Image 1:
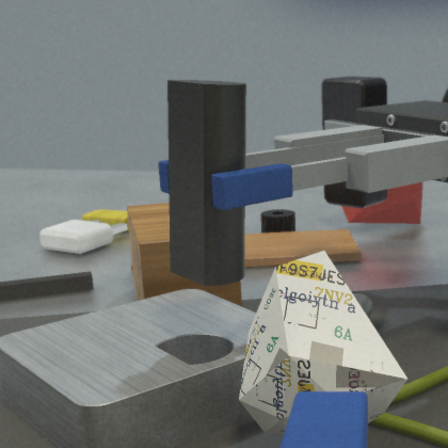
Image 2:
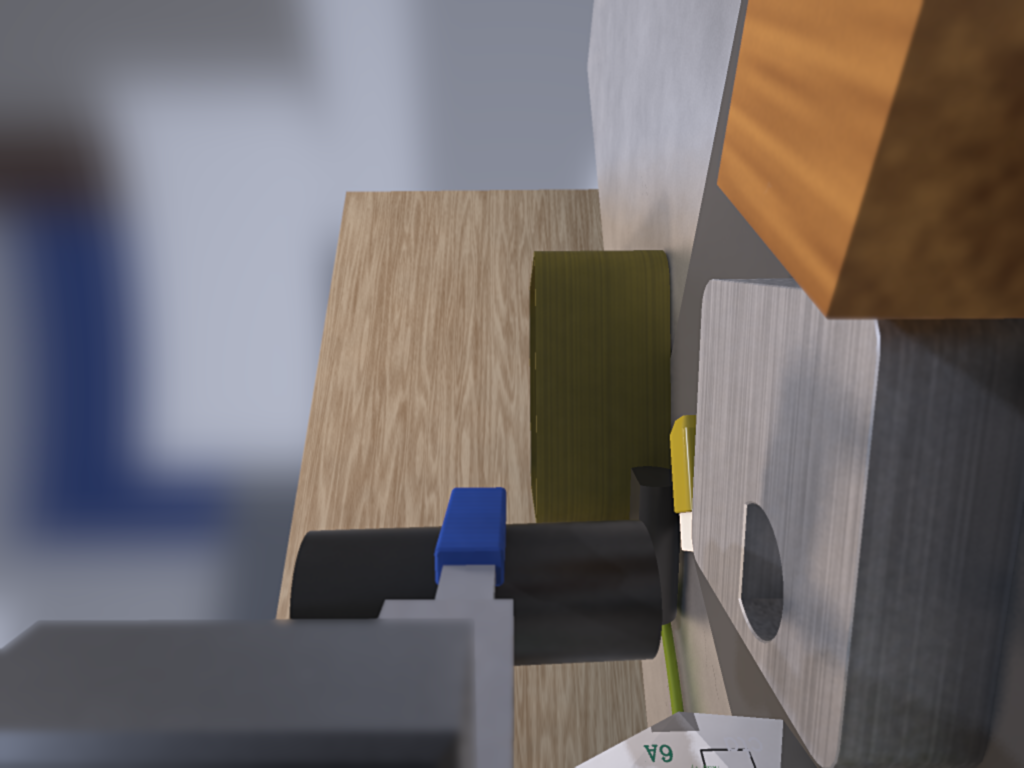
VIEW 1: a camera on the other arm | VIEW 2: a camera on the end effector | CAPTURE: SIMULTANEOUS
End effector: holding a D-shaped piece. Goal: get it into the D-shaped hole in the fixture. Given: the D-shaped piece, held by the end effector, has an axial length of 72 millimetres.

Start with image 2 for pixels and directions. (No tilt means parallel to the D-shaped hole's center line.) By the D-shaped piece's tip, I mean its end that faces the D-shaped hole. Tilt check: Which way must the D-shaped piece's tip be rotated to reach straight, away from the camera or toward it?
The tip must be rotated 4° toward the camera.
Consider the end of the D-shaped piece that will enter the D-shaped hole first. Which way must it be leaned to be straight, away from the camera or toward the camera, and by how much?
Toward the camera, 4°
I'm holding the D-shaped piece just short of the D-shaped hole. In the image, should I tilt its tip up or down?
Down
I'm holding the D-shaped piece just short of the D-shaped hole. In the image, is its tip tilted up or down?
Up
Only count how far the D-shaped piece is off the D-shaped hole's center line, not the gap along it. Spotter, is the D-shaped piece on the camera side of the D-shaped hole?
Yes
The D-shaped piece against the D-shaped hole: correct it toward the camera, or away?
away
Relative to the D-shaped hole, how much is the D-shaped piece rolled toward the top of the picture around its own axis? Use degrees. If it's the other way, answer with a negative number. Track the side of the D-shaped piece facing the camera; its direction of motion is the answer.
0
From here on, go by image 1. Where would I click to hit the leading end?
(205, 275)
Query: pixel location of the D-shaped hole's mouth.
(193, 348)
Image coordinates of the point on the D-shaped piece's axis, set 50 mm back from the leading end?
(205, 144)
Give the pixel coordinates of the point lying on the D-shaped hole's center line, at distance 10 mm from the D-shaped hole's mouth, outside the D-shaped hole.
(191, 324)
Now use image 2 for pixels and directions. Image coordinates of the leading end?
(642, 587)
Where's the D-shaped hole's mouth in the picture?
(755, 570)
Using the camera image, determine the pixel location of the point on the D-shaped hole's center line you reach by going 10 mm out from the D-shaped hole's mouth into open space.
(712, 570)
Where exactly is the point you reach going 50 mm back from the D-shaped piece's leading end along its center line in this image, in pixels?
(414, 596)
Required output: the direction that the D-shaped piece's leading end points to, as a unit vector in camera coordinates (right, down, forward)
[1.00, -0.02, 0.06]
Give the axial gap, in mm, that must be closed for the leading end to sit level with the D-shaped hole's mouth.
27.7 mm
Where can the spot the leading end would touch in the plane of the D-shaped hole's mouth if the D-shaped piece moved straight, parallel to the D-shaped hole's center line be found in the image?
(768, 586)
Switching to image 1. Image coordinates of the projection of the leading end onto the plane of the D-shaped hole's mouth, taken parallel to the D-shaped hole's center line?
(210, 342)
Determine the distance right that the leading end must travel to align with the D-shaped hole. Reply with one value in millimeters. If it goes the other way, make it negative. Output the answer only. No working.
-6.8
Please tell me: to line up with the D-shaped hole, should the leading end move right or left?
Left
